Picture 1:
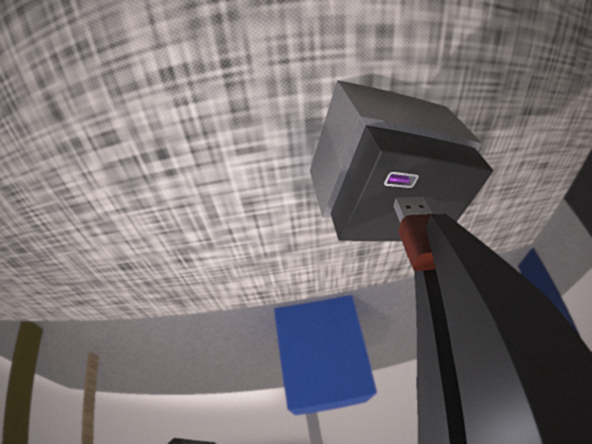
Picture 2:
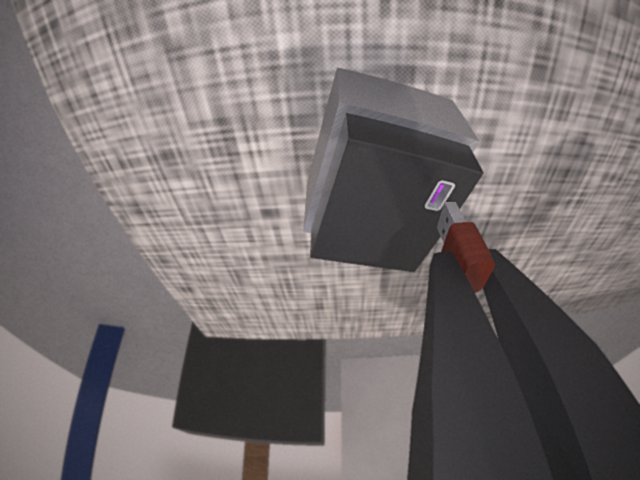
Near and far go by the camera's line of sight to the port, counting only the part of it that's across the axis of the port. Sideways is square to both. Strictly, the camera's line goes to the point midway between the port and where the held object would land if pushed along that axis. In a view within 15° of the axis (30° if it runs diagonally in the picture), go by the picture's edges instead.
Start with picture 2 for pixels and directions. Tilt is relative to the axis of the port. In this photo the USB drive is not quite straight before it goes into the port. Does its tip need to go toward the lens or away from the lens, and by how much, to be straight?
Toward the lens, 2.4°

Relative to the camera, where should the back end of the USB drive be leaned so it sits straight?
Away from the camera

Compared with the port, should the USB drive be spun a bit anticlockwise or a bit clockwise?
clockwise

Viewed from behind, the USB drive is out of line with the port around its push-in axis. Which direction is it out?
Counterclockwise

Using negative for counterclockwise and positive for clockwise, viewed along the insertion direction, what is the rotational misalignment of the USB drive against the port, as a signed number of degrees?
-12.6°

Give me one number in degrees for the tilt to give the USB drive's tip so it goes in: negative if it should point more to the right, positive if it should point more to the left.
-6.0°

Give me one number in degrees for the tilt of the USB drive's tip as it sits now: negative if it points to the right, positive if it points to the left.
+6.0°

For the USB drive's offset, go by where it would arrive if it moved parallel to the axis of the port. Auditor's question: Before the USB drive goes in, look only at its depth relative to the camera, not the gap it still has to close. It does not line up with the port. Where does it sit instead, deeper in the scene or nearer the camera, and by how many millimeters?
Nearer the camera, 1.6 mm

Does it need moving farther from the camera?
Yes.
